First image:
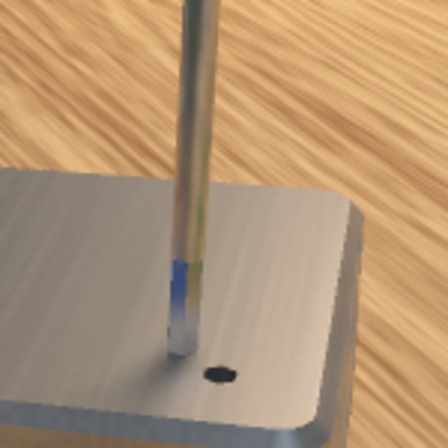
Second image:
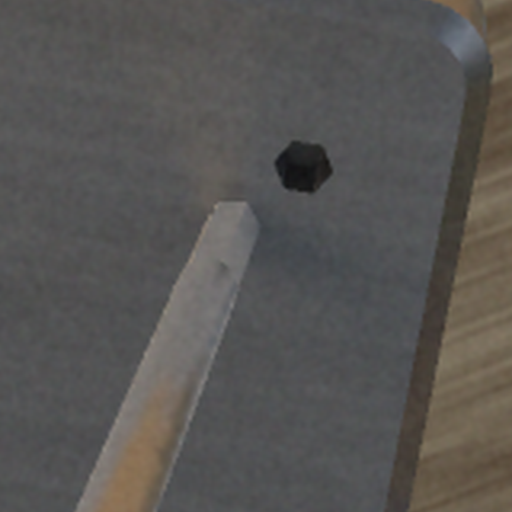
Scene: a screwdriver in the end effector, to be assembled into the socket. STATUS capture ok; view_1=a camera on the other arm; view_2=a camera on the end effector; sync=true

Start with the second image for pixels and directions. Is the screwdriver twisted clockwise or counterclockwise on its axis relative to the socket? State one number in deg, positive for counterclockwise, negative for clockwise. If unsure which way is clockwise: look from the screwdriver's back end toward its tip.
10

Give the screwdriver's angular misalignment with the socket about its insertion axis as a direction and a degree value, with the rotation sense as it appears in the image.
anticlockwise 10 deg
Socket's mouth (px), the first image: (220, 374)
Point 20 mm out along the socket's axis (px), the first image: (224, 185)

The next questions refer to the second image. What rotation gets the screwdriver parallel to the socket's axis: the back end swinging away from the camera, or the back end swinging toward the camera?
Away
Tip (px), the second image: (233, 224)
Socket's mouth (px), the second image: (303, 167)
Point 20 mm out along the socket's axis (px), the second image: (294, 309)

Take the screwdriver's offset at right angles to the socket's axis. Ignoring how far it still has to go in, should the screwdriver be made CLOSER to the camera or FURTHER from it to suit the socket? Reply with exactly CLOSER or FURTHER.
CLOSER

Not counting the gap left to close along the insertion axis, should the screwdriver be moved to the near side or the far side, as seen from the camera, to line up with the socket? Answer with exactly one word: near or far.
near
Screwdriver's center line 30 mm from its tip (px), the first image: (198, 55)
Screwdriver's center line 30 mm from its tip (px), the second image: (143, 445)
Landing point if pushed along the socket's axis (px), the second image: (233, 222)
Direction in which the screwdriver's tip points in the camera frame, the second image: [0.09, -0.17, 0.98]
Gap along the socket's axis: 0.03 cm

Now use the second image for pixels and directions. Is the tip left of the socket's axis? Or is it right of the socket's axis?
Left
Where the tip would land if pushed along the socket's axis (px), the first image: (182, 352)
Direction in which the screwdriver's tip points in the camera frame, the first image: [-0.01, 0.95, 0.31]
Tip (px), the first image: (182, 350)
